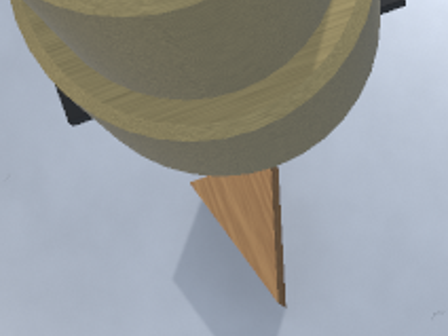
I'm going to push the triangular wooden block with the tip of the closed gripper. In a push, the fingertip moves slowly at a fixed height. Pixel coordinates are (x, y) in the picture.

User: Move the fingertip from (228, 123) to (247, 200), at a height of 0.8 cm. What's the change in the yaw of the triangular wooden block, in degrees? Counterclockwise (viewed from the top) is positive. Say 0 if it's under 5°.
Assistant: 0

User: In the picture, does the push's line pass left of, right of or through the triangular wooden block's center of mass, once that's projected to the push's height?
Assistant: Through it

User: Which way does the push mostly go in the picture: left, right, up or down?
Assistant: down
